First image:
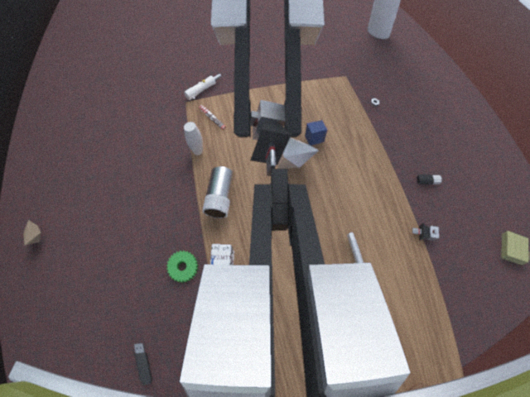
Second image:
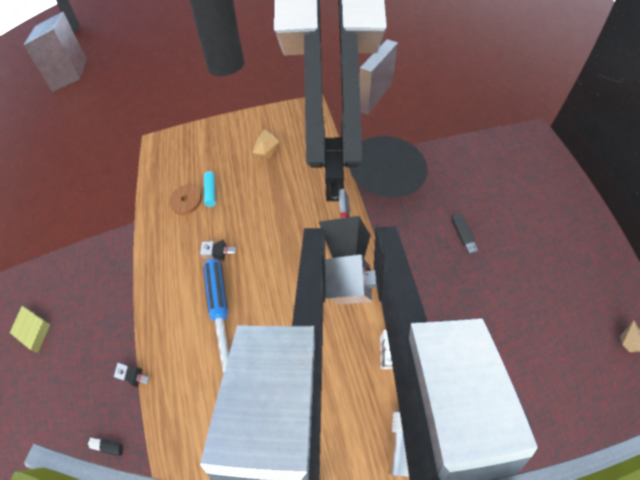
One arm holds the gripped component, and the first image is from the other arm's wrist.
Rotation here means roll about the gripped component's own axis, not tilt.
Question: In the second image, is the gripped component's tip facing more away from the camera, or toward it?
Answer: away
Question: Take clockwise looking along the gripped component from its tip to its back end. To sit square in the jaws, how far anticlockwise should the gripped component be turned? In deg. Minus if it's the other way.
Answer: +16
